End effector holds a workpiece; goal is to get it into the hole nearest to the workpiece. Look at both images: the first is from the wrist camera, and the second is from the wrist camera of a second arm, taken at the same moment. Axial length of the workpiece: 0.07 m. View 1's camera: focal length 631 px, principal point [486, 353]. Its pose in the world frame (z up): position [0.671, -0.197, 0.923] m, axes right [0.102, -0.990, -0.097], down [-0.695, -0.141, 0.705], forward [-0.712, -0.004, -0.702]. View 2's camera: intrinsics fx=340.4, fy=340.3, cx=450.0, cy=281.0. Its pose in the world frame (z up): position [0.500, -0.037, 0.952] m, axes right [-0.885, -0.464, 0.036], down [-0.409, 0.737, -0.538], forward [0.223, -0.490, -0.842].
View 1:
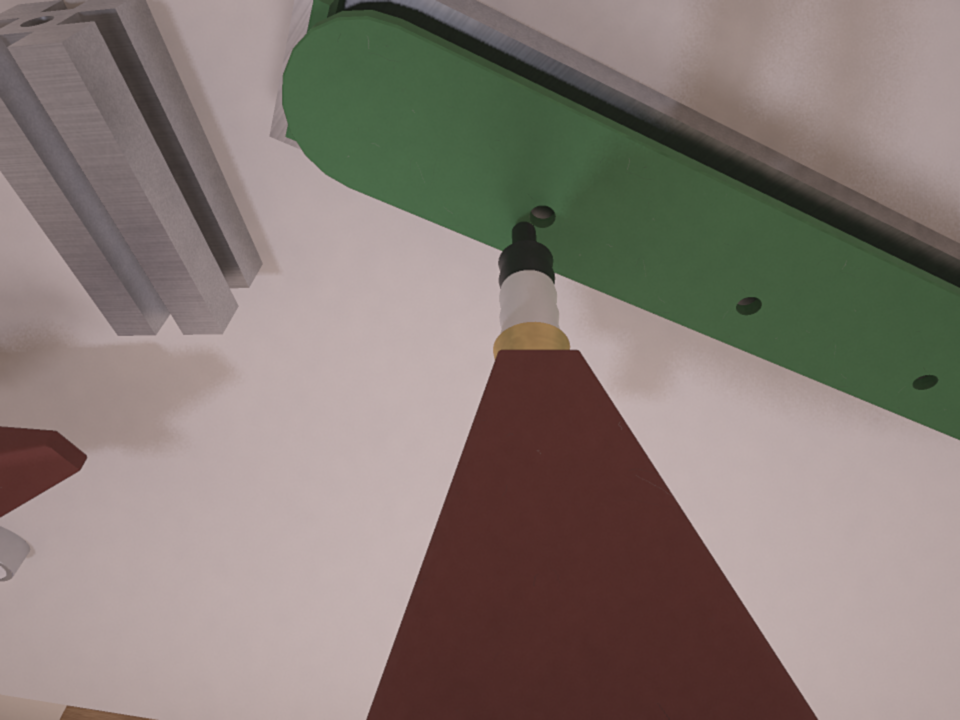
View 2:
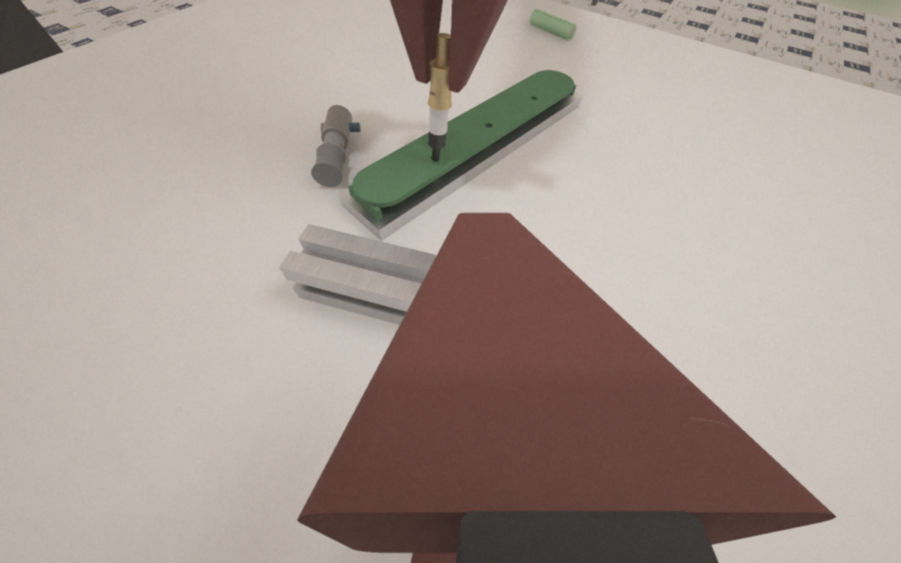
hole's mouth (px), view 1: [542, 216]
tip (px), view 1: [523, 229]
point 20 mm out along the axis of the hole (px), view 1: [538, 273]
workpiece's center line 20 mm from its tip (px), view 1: [527, 289]
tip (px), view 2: [435, 159]
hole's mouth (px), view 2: [434, 157]
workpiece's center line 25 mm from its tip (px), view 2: [438, 123]
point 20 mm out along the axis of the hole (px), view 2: [434, 130]
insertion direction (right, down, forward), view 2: [-0.04, 0.54, 0.84]
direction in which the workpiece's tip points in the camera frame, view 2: [-0.10, 0.60, 0.79]
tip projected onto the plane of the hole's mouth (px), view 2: [435, 162]
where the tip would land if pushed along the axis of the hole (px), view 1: [523, 224]
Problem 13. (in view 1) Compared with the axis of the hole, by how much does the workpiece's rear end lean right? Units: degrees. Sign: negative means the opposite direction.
+6
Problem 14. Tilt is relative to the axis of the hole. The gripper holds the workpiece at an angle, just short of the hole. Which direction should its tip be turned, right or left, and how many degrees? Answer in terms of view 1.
Right, 6 degrees
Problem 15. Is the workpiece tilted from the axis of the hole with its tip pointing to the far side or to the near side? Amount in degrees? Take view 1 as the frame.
2° to the near side
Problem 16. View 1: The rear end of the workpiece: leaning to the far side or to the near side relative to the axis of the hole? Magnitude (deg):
2° to the far side
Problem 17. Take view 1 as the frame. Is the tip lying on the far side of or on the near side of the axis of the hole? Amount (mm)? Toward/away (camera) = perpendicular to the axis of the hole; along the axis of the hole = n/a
2.4 mm to the far side
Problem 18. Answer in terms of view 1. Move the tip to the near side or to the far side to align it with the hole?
near side
